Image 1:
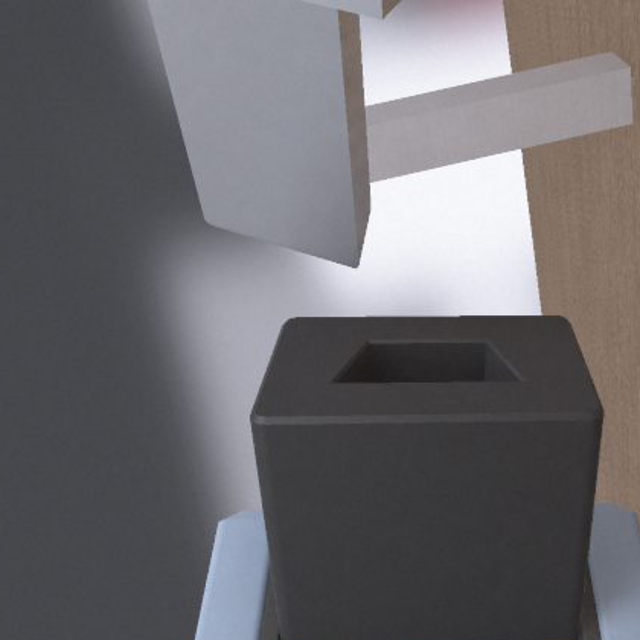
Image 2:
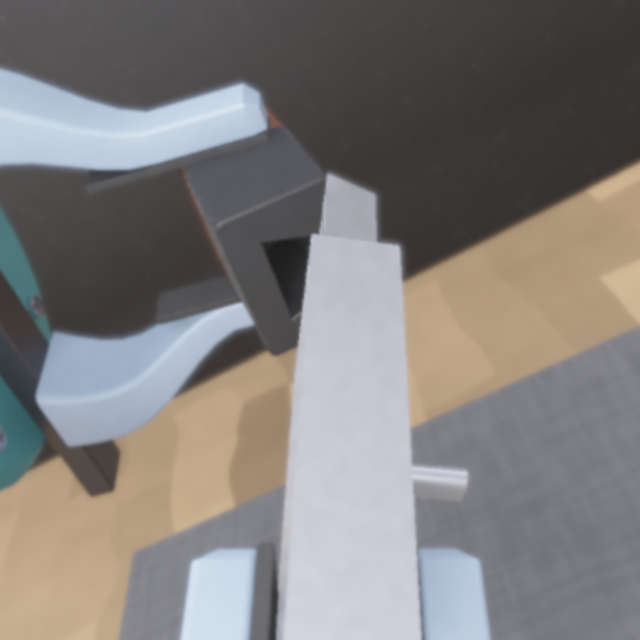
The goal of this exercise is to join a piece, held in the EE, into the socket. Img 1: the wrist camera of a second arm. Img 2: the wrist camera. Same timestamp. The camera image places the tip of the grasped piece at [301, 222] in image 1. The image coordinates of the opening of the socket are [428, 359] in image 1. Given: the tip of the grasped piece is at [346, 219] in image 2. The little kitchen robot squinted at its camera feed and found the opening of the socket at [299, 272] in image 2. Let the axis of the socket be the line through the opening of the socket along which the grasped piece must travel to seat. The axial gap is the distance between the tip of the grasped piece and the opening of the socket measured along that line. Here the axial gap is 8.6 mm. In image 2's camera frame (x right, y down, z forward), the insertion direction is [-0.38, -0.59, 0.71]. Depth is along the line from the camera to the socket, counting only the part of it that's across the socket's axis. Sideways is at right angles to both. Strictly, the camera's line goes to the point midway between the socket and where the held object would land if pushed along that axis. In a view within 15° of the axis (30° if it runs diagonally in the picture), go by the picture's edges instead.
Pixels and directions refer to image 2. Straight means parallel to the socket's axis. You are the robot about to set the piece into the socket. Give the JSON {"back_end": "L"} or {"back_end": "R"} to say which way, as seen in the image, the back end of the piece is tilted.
{"back_end": "L"}
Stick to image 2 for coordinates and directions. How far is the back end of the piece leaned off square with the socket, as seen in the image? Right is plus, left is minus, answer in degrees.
-21°
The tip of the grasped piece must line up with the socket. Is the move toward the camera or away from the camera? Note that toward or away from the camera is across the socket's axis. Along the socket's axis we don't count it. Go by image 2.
Away
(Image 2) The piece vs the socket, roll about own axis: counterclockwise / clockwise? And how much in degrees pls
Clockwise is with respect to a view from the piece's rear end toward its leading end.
Clockwise, 23 deg
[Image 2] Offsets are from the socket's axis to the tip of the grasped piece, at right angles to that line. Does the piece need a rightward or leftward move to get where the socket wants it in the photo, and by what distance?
Leftward, 9.9 mm
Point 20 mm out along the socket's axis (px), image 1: [424, 88]
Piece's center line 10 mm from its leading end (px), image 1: [285, 110]
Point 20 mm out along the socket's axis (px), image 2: [344, 341]
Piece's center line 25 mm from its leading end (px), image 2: [343, 335]
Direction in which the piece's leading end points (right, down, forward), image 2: [-0.03, -0.72, 0.70]
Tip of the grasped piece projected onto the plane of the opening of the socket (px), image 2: [325, 194]
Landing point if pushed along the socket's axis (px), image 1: [310, 321]
